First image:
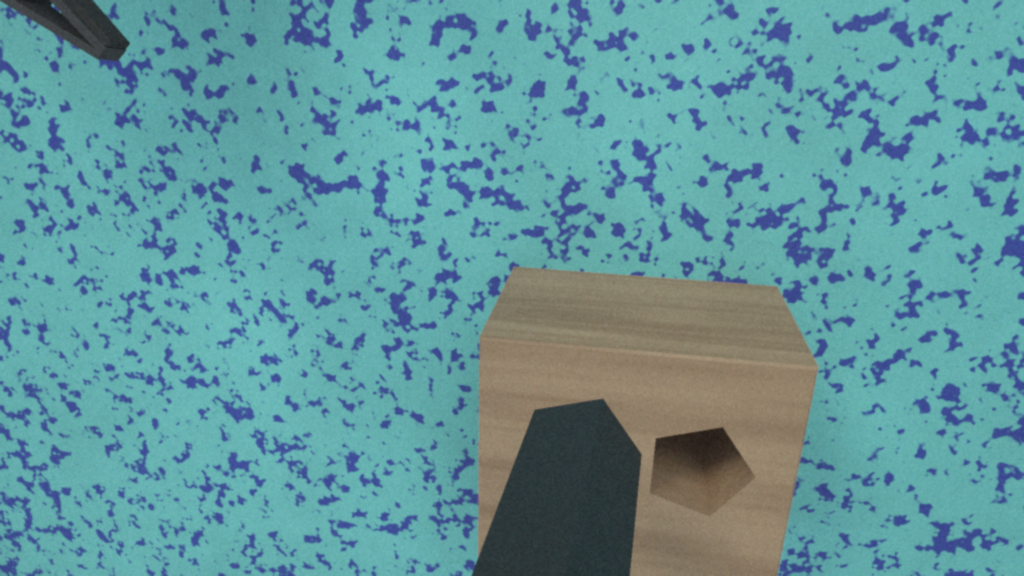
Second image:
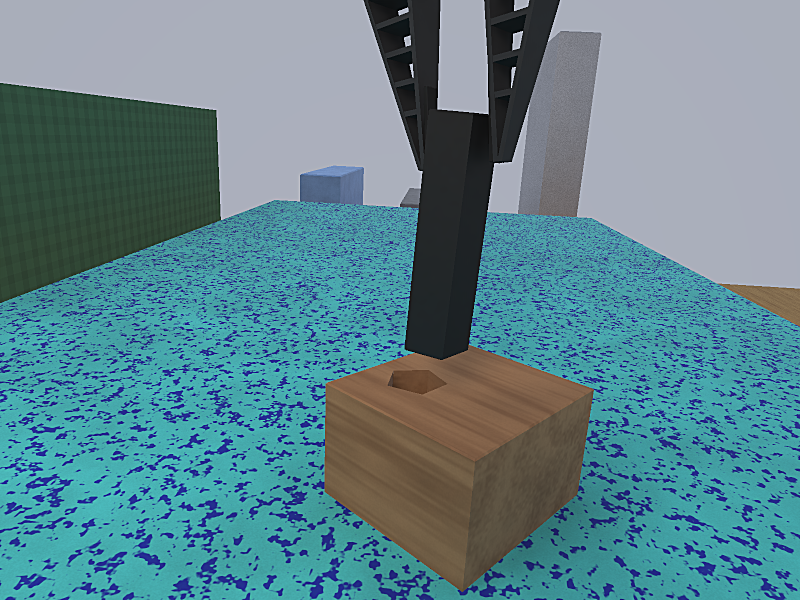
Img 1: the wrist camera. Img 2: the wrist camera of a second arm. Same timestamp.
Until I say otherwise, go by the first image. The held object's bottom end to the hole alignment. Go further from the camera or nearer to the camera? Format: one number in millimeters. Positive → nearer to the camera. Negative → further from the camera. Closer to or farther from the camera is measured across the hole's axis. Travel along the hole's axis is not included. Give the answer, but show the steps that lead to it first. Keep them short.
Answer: The first image: tip at [581, 444], hole at [698, 471]
The second image: tip at [433, 346], hole at [415, 380]
Let g be the gap along the axis, d the offset away from the first image's camera, and s the offset to the right in the first image
s ≈ -26.1 mm
In the first image it looks -7.0 mm out along the axis: 0.57 g + 0.82 d + 0.1 s = -7.0
In the second image it looks 12.7 mm out along the axis: 0.91 g + 0.33 d + 0.24 s = 12.7
Solving: g = 30.5 mm, d = -26.5 mm
=> -26.5

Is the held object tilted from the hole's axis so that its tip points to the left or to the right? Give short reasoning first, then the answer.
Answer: Tip at [581, 444]
30 mm back along its center line: [558, 541]
If it were straight, that would be at [568, 542]
The difference has a component of 10.4 px to the left
At about 5.91 px/mm, that's 10.4 / 5.91 = 1.8 mm
Its tail end leans asin(1.8 / 30) = 3° that way, so its tip points to the right
=> right

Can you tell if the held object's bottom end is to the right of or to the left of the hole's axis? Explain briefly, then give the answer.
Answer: Tip at [581, 444], hole at [698, 471]
Gap along the axis ≈ 30.5 mm
Pushed straight in, it lands at [590, 376]
Its miss has a component of 106.2 px to the left
Scale that way ≈ 4.08 px/mm
Offset = 106.2 / 4.08 = 26.0 mm
=> left

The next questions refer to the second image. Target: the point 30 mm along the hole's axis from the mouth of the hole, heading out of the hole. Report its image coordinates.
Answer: [419, 316]

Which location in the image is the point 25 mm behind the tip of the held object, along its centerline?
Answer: [441, 281]

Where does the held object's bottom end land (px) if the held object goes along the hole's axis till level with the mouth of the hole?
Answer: [428, 421]
